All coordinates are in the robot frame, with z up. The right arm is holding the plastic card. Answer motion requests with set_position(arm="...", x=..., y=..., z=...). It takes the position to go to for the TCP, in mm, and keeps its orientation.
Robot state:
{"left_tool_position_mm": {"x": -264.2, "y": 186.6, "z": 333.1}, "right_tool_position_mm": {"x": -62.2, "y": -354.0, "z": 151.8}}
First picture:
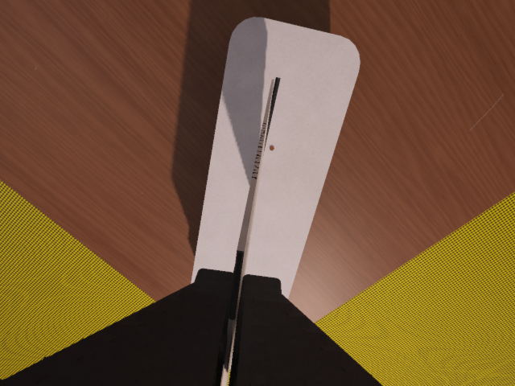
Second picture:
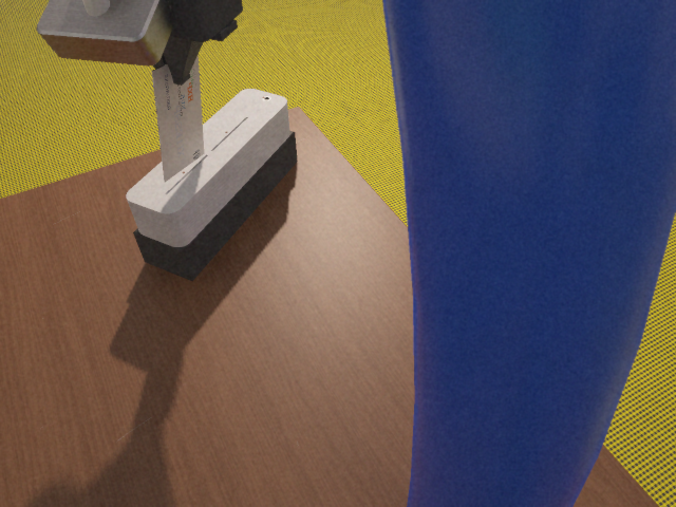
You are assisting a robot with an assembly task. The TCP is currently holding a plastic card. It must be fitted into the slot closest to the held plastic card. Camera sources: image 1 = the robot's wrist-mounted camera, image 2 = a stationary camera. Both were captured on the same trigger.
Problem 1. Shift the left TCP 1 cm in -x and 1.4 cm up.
set_position(arm="left", x=-274.2, y=186.6, z=347.1)
